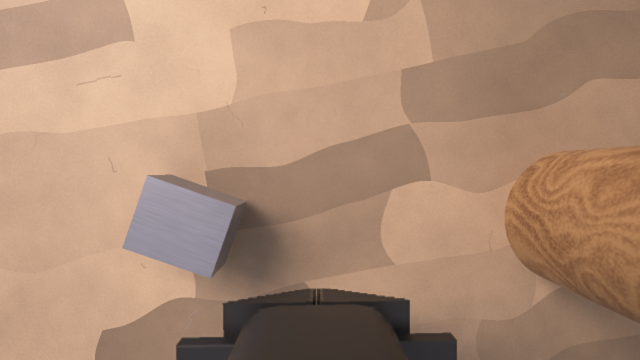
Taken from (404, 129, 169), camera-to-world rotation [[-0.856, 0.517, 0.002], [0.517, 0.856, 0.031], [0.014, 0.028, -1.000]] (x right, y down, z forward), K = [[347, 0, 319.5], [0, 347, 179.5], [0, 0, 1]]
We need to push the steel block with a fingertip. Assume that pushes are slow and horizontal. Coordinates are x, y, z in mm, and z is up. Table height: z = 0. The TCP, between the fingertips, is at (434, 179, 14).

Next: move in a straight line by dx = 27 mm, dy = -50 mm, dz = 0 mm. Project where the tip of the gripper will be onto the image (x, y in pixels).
(207, 236)

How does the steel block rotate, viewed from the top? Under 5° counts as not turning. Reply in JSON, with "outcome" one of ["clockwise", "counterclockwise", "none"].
{"outcome": "none"}
